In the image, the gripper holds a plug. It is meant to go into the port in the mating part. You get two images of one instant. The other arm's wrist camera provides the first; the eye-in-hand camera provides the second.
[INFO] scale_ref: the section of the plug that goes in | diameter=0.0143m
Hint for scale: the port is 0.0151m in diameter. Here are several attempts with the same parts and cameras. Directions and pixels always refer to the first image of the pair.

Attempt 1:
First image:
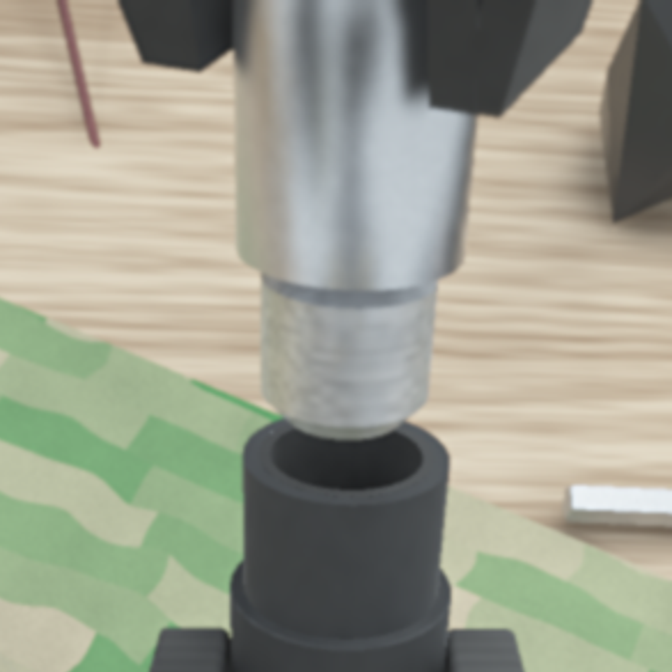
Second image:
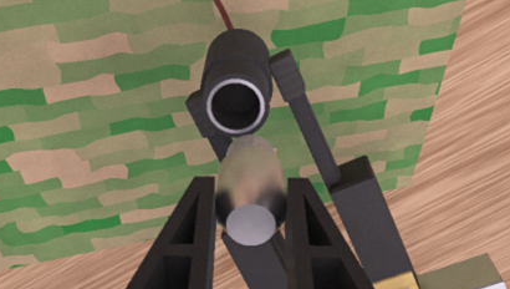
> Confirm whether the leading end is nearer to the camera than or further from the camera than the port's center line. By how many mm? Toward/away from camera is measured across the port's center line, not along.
11.8 mm nearer
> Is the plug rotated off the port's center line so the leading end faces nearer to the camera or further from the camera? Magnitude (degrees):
0°
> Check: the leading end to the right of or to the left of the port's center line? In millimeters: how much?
0.4 mm left
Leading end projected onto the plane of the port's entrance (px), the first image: (339, 513)

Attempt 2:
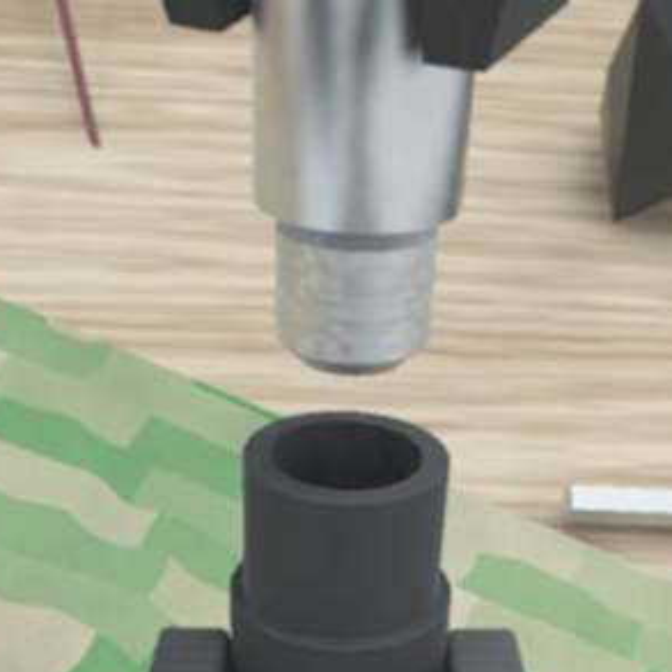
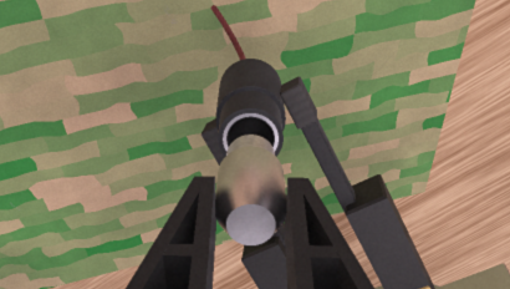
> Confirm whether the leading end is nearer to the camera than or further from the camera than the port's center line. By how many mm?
0.0 mm
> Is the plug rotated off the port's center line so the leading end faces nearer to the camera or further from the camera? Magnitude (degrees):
0°
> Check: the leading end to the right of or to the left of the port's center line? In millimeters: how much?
0.0 mm
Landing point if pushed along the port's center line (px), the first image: (346, 454)

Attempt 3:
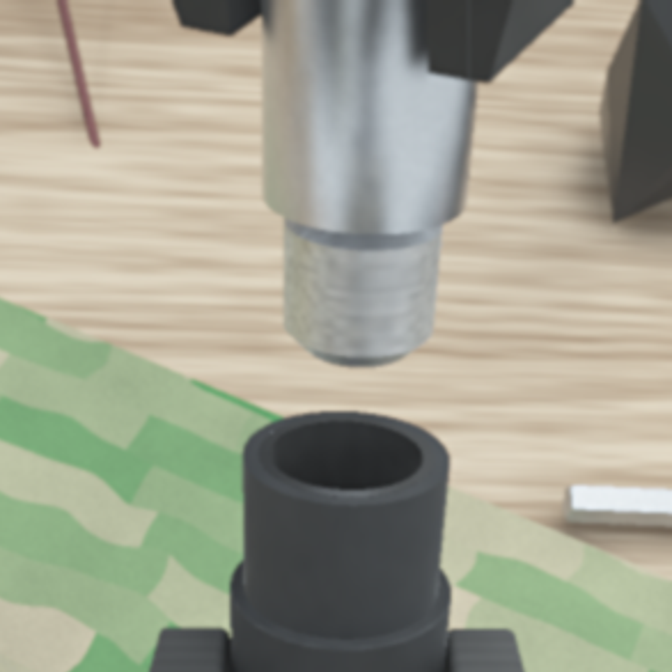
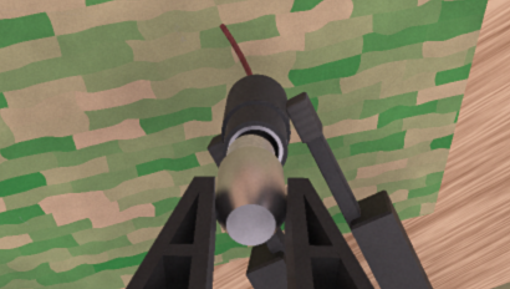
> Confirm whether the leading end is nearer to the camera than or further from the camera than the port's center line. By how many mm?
3.7 mm further
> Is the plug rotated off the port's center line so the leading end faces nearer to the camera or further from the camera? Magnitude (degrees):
3° further
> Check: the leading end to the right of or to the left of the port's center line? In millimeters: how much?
0.6 mm right
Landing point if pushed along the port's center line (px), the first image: (353, 438)

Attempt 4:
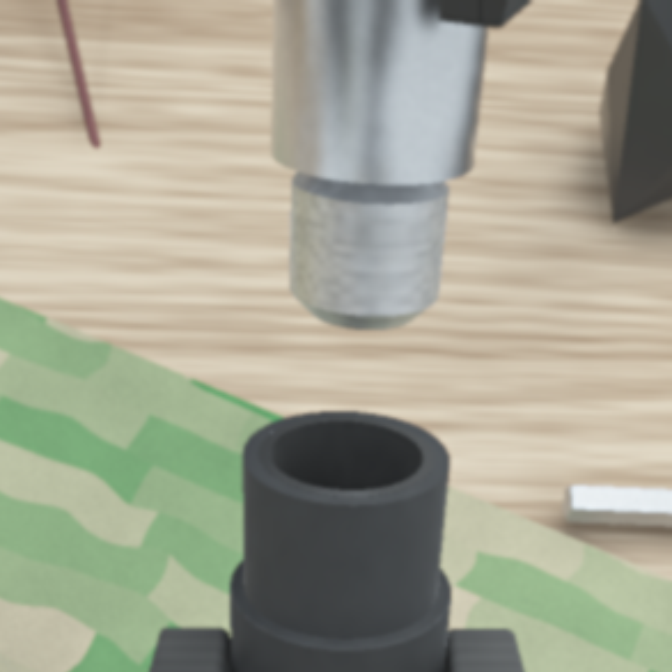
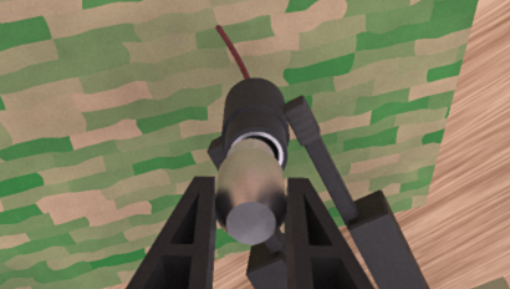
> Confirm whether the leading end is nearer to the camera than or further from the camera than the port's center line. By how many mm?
5.6 mm further
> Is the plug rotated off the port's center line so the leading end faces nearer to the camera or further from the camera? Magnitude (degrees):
2° nearer
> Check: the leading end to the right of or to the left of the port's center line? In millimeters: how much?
0.9 mm right
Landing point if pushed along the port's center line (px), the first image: (356, 430)

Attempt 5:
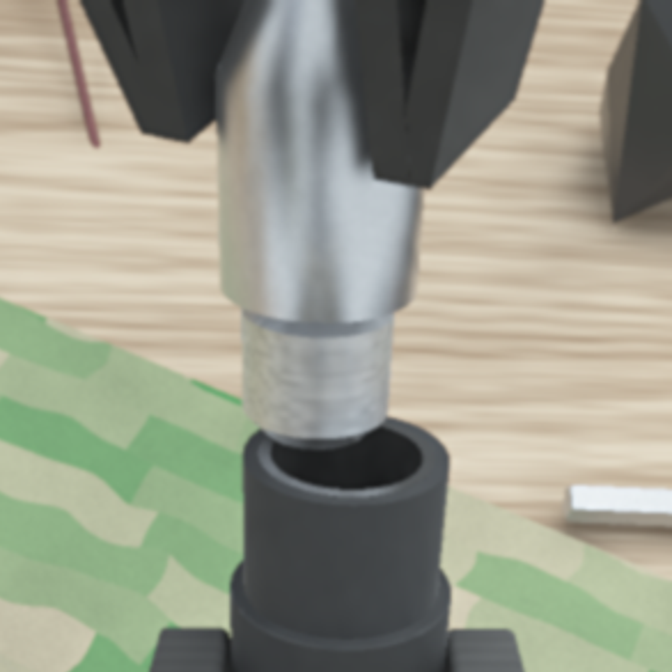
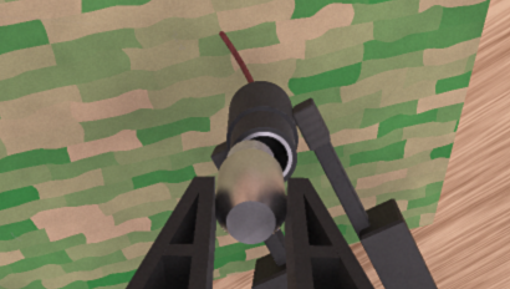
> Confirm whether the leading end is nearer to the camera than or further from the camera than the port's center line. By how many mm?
2.3 mm further
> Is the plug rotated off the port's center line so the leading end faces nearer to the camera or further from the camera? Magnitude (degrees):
0°
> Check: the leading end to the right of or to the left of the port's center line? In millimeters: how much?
3.2 mm left
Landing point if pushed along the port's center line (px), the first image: (314, 442)

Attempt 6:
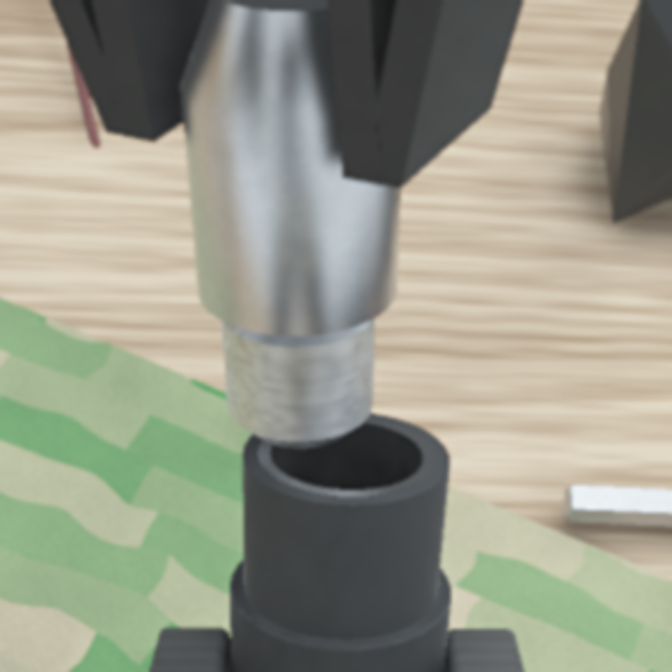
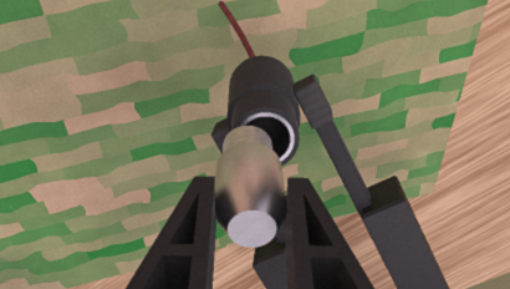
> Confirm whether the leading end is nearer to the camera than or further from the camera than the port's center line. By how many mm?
2.6 mm further
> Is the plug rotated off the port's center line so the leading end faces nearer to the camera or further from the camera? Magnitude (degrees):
7° further
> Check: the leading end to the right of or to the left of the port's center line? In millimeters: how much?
4.6 mm left
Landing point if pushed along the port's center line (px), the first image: (300, 441)
